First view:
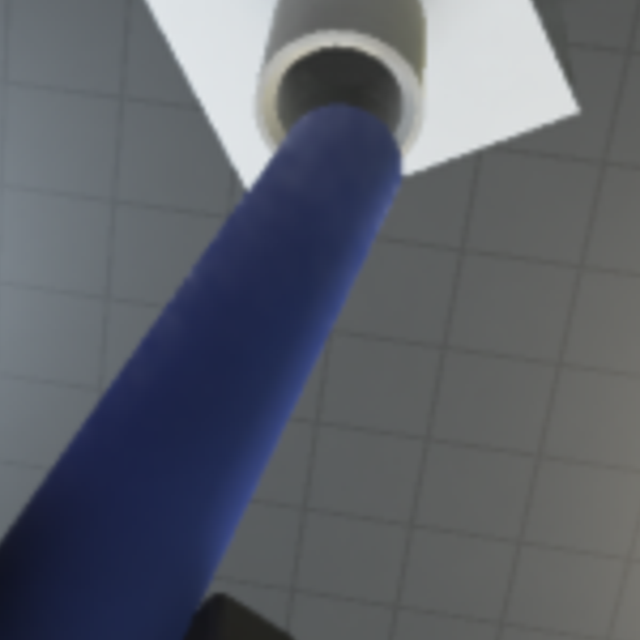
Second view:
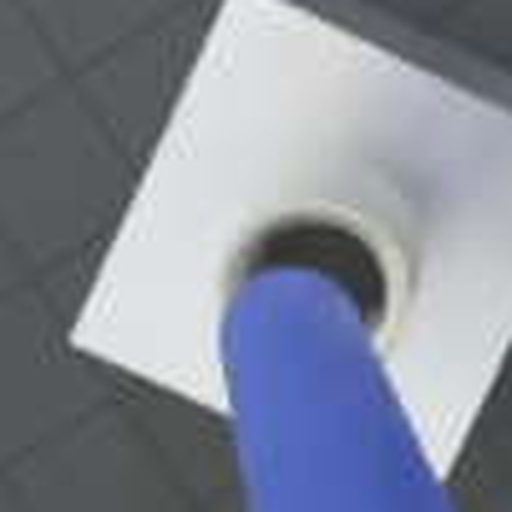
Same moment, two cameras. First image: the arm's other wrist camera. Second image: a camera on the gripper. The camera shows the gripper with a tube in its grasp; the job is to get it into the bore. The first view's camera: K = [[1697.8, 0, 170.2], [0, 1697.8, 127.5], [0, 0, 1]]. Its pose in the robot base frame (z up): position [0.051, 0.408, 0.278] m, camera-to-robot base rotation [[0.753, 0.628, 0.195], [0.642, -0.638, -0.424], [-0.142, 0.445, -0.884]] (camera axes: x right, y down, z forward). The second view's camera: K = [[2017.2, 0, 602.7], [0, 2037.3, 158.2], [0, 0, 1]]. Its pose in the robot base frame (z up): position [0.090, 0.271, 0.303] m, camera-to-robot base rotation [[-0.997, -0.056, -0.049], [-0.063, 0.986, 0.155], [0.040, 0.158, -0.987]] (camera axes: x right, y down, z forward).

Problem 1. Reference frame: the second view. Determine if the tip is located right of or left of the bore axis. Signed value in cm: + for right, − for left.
-0.10
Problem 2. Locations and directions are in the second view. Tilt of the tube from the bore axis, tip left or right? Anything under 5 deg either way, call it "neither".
Left
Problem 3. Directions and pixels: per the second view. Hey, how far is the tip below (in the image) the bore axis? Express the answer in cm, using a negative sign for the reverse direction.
0.08
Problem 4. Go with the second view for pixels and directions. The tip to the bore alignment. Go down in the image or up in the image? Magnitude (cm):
0.08 cm up
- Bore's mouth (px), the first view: x=338, y=109
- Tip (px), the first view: x=342, y=163
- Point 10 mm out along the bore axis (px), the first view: x=334, y=142
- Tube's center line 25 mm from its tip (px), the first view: x=298, y=237
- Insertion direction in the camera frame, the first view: [0.14, -0.44, 0.88]
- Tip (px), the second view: x=289, y=338
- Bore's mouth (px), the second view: x=313, y=298
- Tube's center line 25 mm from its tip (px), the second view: x=311, y=401
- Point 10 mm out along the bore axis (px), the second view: x=304, y=318
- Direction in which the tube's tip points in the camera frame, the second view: [-0.23, -0.16, 0.96]
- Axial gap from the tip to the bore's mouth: 1.58 cm
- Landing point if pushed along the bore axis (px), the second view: x=304, y=305
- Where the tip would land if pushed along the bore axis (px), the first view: x=348, y=109
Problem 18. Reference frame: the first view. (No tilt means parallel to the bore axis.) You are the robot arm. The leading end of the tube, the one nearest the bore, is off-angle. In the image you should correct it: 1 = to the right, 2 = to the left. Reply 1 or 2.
2
